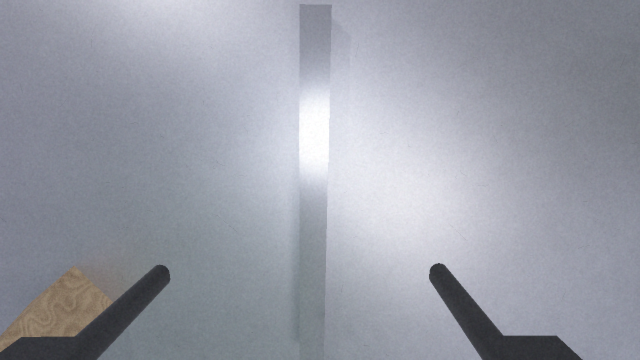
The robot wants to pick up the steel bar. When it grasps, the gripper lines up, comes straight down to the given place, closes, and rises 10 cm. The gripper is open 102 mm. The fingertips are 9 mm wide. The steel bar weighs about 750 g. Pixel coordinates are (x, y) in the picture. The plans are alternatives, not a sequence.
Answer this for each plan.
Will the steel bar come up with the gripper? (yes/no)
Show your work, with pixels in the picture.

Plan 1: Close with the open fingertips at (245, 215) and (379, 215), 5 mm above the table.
Way in: clear.
The fingers overlap it by 14 mm from their tips.
Width at the pads: 19 mm
Once gripped, the pads press on it head-on.
Weight: about 750 g
Center of mass: (313, 205), 9 mm horizontally from the middle of where it's gripped
The pads can hold that.
Answer: yes

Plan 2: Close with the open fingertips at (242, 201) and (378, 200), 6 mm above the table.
Way in: clear.
The fingers overlap it by 13 mm from their tips.
Width at the pads: 19 mm
Once gripped, the pads press on it head-on.
Weight: about 750 g
Center of mass: (313, 205), 2 mm horizontally from the middle of where it's gripped
The pads can hold that.
Answer: yes
